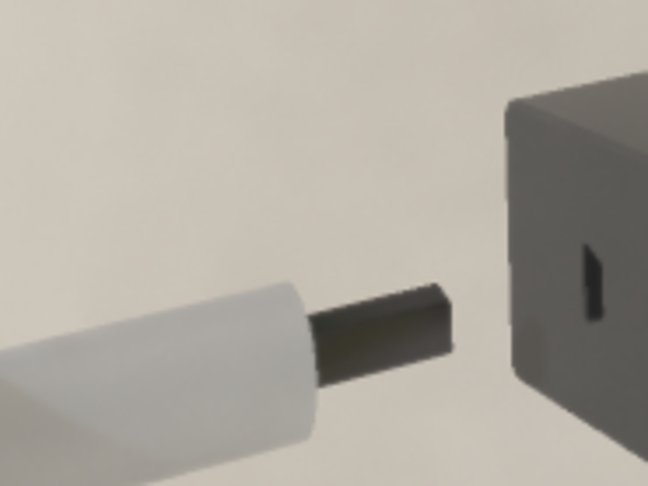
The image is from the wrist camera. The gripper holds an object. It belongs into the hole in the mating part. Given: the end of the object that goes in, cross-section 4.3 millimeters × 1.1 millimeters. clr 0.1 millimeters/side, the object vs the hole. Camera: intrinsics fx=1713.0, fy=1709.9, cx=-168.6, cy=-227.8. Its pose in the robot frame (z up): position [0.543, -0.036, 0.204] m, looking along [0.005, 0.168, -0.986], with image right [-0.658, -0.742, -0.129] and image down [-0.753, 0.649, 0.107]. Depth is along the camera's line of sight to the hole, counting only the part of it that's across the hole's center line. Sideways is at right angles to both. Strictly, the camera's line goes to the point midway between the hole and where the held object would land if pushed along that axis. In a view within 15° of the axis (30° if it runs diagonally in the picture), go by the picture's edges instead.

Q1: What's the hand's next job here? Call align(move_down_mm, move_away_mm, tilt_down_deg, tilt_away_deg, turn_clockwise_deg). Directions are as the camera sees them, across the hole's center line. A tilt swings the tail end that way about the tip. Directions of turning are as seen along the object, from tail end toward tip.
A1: align(0.0, 0.0, 0, 0, 0)
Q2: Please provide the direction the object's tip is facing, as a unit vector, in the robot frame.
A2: [-0.53, -0.73, -0.43]
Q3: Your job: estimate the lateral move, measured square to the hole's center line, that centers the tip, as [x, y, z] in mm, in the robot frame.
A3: [0.0, 0.0, 0.0]
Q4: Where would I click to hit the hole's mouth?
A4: [592, 286]
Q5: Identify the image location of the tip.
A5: [445, 323]
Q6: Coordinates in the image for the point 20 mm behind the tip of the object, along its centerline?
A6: [110, 408]
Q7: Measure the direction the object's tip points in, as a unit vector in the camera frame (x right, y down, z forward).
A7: [0.95, -0.12, 0.29]
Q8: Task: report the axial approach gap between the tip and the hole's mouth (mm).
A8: 10 mm
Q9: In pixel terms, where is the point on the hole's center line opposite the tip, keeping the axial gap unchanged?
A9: [445, 323]
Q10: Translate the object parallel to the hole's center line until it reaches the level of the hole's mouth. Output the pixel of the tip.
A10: [592, 285]
